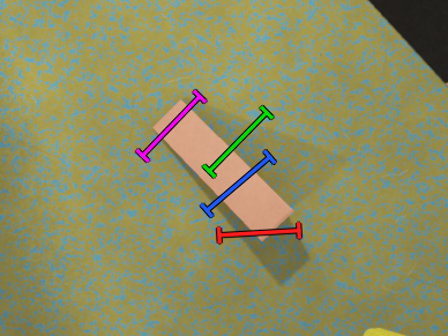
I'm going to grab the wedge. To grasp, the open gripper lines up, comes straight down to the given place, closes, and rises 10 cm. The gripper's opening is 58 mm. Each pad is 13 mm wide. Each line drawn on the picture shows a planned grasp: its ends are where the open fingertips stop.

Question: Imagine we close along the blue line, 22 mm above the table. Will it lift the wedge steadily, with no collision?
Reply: Yes
